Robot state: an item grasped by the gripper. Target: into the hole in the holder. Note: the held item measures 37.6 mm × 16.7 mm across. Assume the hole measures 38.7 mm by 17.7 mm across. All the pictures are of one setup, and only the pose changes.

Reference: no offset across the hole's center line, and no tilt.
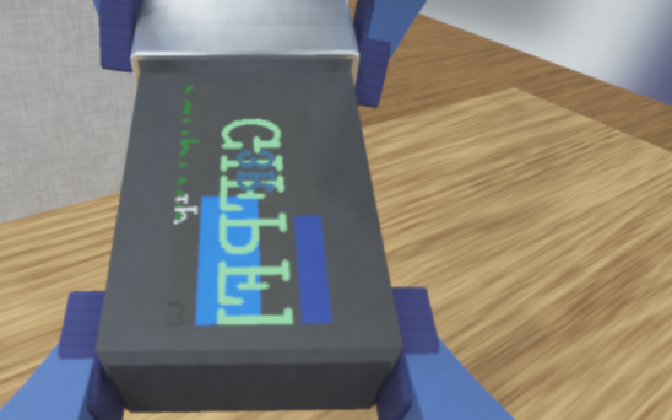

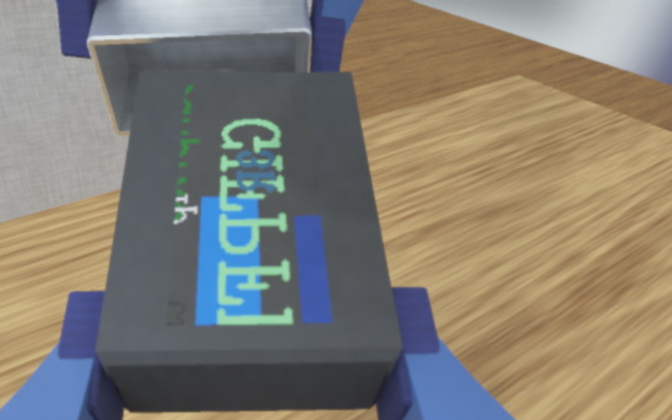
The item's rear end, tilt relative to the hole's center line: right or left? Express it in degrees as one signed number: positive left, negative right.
0
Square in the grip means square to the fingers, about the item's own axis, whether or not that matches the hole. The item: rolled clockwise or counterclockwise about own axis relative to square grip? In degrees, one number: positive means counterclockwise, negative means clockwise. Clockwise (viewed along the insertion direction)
0
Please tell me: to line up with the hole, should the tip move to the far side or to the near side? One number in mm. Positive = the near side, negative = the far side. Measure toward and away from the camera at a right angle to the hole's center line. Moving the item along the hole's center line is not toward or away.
0
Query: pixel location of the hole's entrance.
(204, 87)
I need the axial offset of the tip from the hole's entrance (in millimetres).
7 mm

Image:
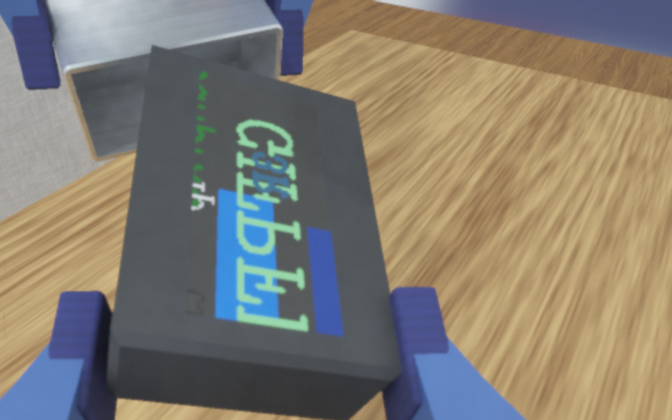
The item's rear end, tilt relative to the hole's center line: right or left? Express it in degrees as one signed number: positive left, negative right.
17
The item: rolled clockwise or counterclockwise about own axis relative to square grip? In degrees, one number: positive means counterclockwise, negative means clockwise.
-16
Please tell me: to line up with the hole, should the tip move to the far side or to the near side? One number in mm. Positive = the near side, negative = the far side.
3
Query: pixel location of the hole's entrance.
(183, 98)
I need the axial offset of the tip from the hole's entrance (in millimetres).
8 mm

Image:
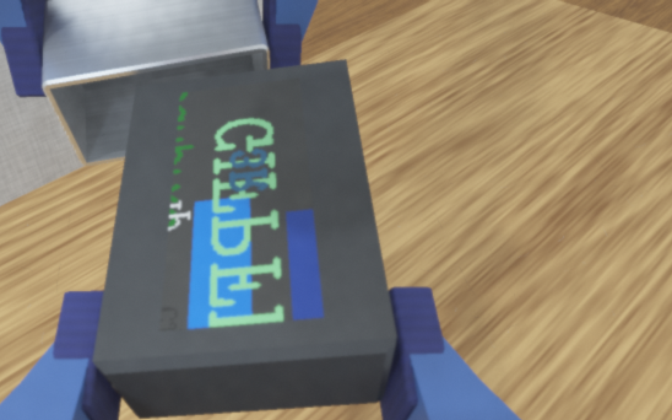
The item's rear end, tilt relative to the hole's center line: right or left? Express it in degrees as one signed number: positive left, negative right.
7
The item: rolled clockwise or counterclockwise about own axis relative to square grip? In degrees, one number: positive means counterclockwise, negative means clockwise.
7
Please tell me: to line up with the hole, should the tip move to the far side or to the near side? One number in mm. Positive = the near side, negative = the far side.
0
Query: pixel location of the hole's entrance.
(167, 112)
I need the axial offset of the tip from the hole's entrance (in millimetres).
3 mm

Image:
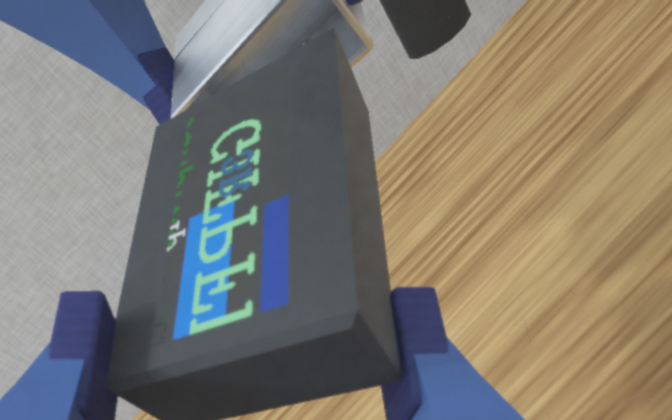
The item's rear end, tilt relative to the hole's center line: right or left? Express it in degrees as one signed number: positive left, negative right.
5
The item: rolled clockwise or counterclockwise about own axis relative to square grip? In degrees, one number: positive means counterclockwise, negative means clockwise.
30
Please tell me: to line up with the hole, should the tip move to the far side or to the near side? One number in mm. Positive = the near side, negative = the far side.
-2
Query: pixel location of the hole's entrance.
(266, 85)
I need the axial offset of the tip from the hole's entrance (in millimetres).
13 mm

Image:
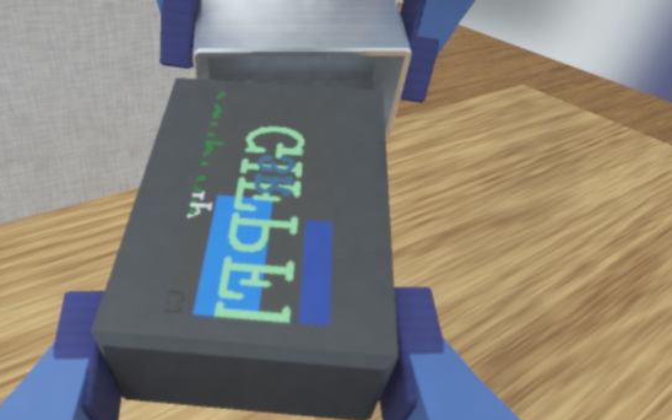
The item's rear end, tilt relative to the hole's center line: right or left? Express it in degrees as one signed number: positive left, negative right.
6
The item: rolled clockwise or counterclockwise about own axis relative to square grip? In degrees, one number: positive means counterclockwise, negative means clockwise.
0
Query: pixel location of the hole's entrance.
(299, 101)
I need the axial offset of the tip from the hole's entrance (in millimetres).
7 mm

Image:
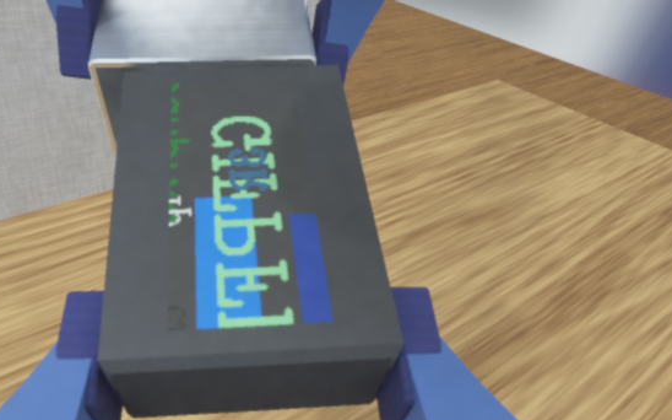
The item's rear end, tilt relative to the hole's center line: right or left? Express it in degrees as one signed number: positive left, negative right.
-1
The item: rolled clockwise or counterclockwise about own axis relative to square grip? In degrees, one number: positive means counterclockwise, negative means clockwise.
0
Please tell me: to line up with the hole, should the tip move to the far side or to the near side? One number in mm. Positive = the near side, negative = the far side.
-2
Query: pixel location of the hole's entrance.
(207, 111)
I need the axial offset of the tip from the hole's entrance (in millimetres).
2 mm

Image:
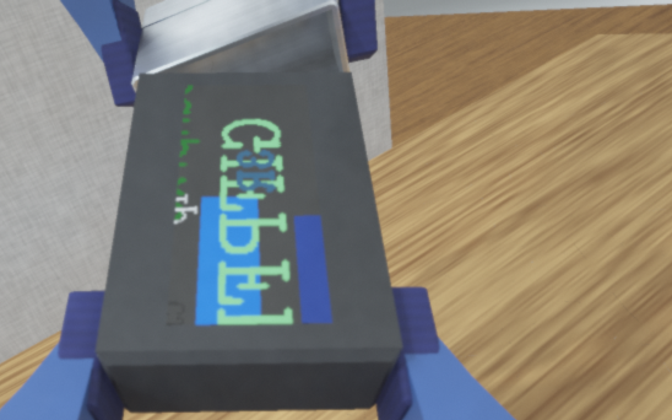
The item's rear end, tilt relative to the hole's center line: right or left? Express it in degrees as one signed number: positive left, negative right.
2
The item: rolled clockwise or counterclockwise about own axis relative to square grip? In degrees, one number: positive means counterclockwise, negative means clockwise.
0
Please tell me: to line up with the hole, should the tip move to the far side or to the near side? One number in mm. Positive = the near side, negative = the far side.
0
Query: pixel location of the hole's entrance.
(246, 94)
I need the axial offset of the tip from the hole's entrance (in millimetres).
7 mm
